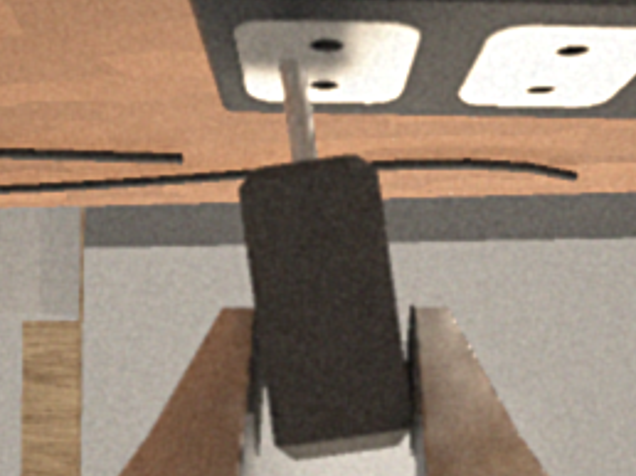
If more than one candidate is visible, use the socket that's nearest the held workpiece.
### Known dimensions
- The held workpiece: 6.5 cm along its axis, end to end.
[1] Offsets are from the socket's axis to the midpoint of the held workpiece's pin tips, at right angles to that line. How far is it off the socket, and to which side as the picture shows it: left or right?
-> 5.4 mm to the left
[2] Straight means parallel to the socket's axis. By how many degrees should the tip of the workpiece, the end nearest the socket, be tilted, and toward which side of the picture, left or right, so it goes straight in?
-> 8° to the right
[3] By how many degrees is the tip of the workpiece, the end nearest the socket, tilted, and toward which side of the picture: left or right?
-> 8° to the left
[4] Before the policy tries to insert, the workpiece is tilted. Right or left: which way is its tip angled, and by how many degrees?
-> Left, 8 degrees
